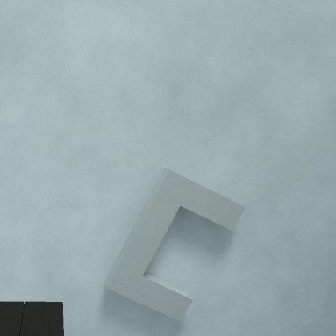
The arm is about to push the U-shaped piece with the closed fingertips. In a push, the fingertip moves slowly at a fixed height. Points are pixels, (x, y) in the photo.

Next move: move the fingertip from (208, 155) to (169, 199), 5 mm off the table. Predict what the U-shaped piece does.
It slides, and turns counterclockwise by about 15° (seen from above).
